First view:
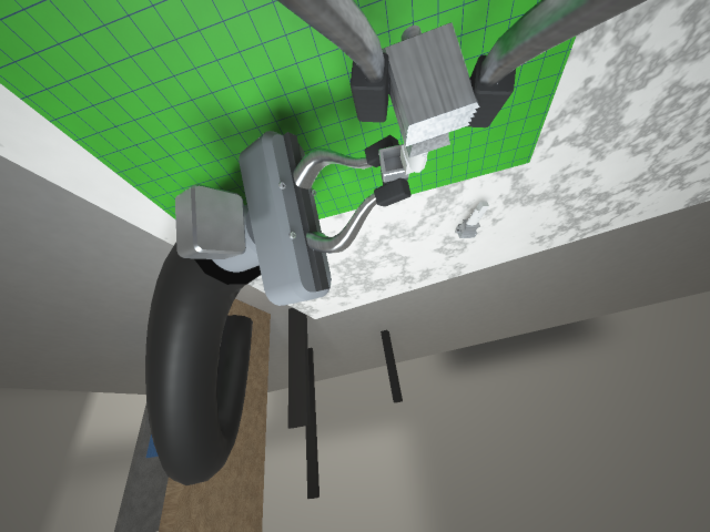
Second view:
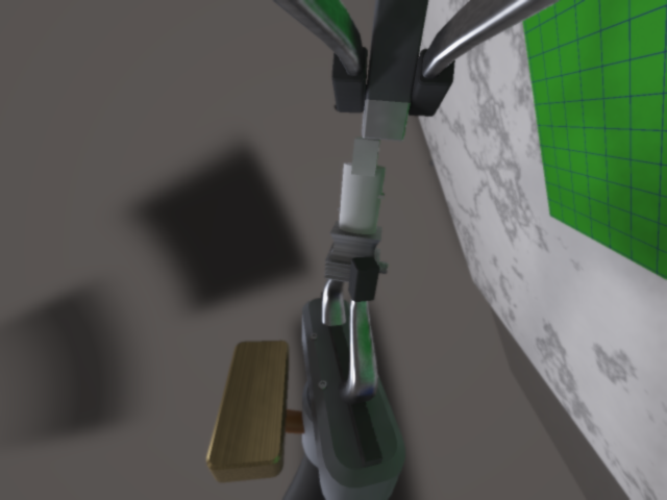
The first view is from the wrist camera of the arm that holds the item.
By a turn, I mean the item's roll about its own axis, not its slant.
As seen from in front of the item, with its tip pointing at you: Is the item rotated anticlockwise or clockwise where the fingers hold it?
Clockwise
